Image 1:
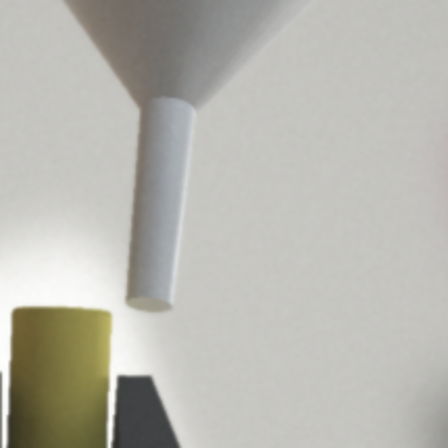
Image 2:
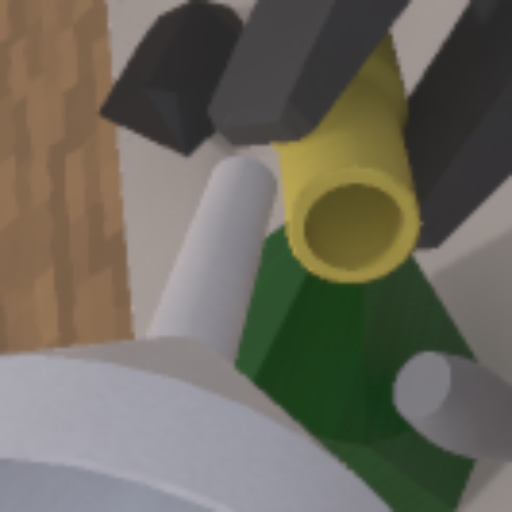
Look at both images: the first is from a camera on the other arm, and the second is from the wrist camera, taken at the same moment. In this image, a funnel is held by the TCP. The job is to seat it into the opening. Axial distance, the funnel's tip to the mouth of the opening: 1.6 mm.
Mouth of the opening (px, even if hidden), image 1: (61, 309)
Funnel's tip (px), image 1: (148, 305)
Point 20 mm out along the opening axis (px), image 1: (68, 171)
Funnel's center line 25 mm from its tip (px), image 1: (163, 152)
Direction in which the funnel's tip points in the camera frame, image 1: [-0.09, 0.96, -0.27]
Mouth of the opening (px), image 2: (354, 227)
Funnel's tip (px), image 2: (244, 184)
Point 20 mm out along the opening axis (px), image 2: (370, 327)
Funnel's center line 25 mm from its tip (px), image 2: (197, 326)
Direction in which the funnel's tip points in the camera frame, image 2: [0.16, -0.65, 0.74]
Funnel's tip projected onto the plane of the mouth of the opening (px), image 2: (243, 177)
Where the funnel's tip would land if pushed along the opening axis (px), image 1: (148, 315)
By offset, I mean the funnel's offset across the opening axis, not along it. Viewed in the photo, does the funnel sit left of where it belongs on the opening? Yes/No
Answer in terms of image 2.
Yes
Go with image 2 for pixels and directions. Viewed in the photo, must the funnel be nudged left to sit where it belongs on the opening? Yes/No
No
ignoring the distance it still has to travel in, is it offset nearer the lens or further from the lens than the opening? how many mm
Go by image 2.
nearer the lens, 8 mm
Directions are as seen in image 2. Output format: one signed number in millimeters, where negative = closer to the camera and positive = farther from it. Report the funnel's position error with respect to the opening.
-8
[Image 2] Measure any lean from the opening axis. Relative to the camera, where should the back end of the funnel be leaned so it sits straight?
Toward the camera
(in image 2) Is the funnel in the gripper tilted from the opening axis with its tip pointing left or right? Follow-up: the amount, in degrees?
12.4 degrees right
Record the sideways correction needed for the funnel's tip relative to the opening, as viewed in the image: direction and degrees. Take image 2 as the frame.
Left, 12.4°
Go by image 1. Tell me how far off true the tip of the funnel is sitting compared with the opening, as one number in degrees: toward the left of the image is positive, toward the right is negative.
3.9°
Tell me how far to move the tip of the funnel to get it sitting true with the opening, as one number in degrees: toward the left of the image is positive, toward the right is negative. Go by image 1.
-3.9°
